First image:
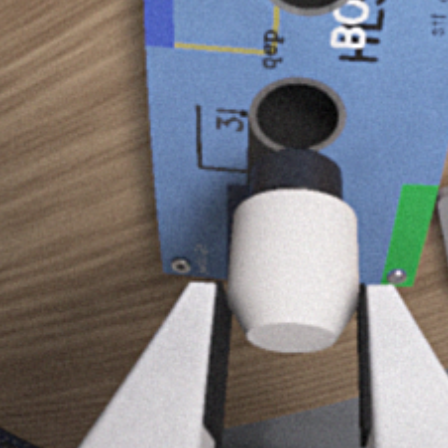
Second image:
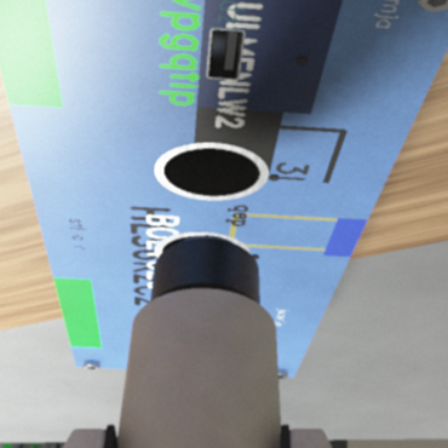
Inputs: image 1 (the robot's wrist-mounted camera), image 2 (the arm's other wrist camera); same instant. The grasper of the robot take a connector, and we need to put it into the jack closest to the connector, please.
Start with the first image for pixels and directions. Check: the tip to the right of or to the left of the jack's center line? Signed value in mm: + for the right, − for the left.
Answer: +0.1
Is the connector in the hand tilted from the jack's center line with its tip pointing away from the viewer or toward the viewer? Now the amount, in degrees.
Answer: toward, 13°
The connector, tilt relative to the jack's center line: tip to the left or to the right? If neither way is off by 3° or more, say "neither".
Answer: neither
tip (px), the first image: (297, 165)
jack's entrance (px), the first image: (297, 117)
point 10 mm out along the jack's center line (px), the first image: (296, 144)
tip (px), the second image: (207, 258)
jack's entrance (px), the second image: (211, 173)
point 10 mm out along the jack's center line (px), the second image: (209, 221)
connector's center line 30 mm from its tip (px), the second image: (200, 437)
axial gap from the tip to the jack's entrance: 17.0 mm
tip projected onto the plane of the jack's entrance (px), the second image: (211, 173)
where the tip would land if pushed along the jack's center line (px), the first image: (298, 117)
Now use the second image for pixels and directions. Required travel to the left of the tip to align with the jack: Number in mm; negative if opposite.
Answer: -0.1
